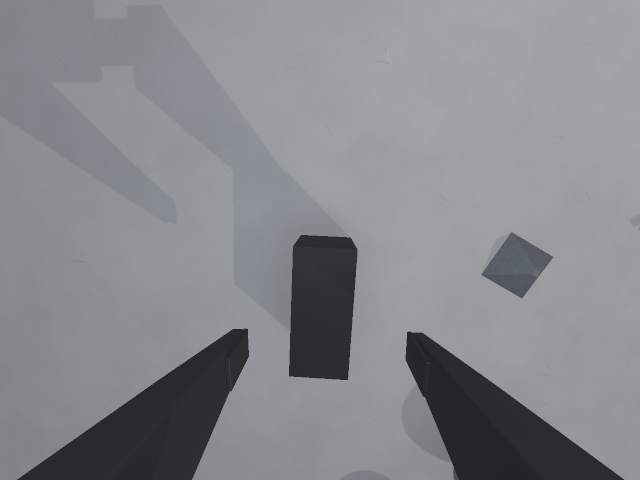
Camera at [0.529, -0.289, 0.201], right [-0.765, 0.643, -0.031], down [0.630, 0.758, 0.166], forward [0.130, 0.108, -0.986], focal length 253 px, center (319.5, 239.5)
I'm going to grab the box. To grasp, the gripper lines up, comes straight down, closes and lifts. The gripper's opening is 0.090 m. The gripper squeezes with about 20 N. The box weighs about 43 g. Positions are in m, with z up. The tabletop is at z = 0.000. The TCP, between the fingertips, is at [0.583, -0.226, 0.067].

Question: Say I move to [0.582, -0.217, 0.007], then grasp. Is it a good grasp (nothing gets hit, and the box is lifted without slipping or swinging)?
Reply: Yes

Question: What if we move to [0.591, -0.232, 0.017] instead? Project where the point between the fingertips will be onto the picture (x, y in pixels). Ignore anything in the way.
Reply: [313, 307]

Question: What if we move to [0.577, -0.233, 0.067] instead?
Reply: [327, 330]

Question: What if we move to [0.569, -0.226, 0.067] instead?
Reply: [345, 329]

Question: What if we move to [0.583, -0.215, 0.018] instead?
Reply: [336, 317]
